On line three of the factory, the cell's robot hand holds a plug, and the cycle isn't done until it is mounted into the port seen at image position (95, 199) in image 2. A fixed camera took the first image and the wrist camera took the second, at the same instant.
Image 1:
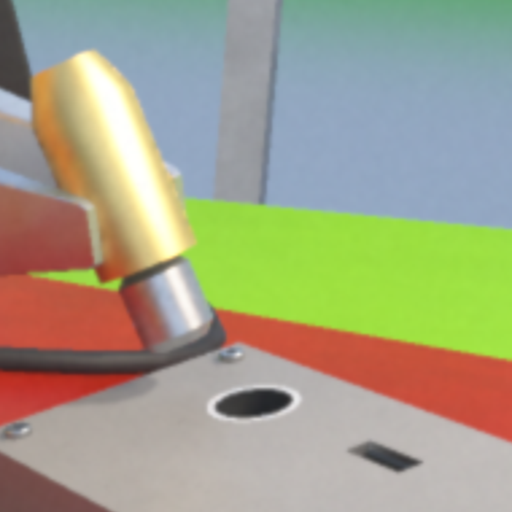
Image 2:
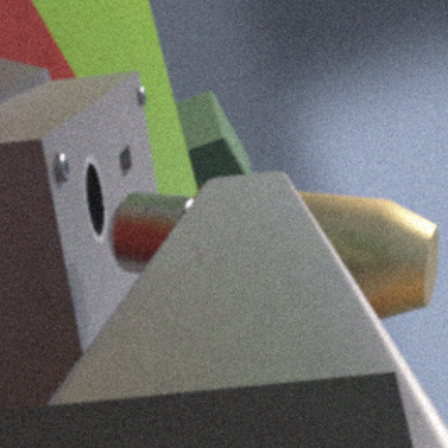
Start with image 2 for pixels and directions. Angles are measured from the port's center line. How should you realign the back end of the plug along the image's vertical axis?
Tilt it up

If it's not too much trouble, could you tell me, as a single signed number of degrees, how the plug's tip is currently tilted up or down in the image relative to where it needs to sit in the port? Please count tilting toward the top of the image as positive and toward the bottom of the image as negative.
+11°

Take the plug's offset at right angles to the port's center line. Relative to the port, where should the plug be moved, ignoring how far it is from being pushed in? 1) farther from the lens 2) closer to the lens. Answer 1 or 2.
1

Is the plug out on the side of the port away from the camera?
No

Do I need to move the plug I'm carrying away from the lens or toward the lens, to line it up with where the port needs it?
I need to move it away from the lens.

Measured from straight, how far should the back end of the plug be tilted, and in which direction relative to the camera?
17°, away from the camera

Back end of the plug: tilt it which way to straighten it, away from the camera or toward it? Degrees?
Away from the camera, 17°

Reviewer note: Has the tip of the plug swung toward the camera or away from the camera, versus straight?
The tip has swung 17° away from the camera.

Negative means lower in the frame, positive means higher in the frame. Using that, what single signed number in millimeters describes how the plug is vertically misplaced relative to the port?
-6 mm

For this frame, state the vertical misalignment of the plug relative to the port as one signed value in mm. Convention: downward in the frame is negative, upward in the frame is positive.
-6 mm

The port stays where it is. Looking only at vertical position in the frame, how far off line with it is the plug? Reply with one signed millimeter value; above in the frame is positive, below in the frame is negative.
-6 mm
